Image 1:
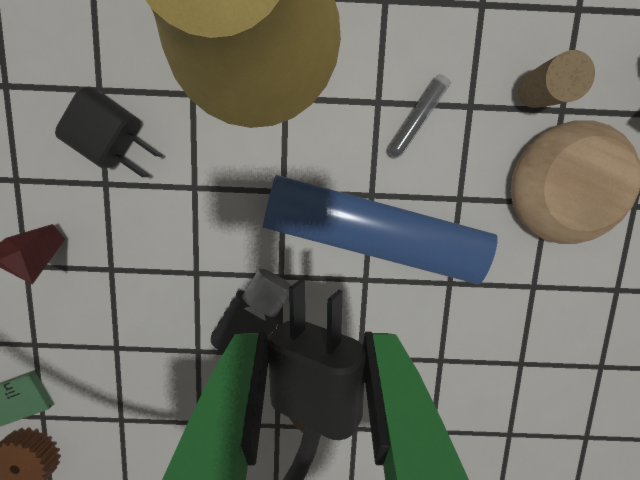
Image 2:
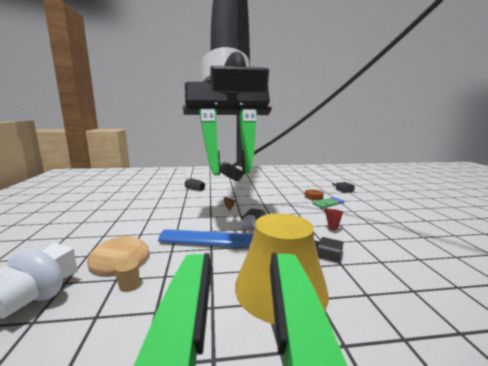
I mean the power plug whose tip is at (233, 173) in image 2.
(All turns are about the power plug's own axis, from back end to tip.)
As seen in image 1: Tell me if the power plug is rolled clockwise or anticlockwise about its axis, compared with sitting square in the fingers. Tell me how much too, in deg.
31° clockwise

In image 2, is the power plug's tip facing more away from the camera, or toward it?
toward
